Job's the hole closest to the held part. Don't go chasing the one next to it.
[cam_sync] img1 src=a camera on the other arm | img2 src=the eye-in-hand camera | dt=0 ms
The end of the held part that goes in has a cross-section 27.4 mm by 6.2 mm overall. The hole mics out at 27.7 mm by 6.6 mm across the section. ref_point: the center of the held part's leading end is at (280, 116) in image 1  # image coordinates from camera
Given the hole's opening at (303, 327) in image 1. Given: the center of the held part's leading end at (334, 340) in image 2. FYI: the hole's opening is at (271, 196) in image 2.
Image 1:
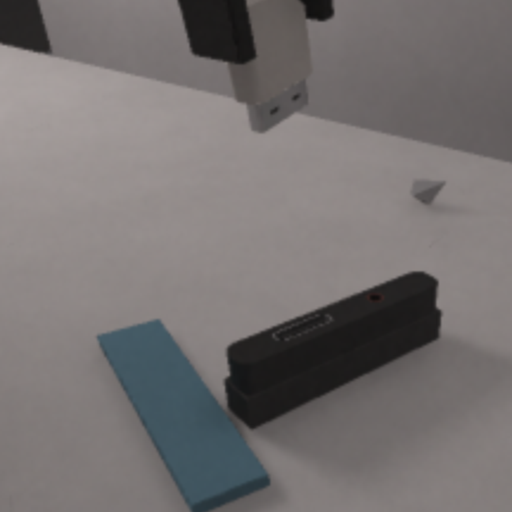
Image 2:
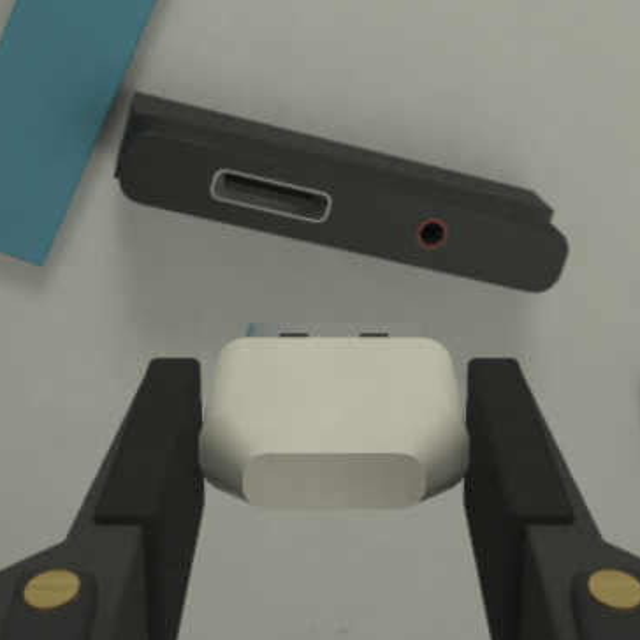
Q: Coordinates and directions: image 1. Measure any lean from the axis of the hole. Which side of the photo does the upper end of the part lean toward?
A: The left.

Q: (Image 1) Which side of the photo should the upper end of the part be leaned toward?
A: The right.

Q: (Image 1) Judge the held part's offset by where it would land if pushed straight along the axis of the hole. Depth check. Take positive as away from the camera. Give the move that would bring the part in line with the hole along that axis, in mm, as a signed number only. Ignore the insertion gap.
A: -4.7

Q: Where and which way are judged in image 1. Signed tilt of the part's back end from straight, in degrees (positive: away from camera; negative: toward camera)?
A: -6.6°

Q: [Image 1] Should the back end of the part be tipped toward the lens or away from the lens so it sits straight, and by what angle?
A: Away from the lens, 6.6°

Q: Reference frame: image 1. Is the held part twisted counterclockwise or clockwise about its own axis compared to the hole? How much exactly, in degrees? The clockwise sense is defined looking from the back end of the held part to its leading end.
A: counterclockwise, 16.8 degrees

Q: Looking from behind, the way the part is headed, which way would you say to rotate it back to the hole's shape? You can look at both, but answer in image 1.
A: Clockwise.

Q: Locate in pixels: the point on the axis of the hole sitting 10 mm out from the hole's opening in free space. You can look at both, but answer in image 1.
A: (302, 307)

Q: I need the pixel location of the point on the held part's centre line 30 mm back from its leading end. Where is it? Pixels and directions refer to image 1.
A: (263, 20)

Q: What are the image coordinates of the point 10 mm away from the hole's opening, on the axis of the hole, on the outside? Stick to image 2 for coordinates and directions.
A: (276, 210)

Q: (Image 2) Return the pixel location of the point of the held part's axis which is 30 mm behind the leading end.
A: (334, 450)

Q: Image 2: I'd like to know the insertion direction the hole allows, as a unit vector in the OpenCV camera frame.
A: [-0.16, -0.24, 0.96]

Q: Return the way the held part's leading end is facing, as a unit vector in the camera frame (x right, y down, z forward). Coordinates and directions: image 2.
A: [0.00, -0.23, 0.97]

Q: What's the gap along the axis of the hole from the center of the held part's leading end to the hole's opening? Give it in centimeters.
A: 8.43 cm

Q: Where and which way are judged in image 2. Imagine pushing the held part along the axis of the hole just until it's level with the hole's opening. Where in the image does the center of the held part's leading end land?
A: (277, 172)

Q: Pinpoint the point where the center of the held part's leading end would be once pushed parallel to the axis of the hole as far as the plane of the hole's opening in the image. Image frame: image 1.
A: (294, 321)

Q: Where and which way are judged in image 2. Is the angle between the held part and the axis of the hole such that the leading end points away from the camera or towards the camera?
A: away
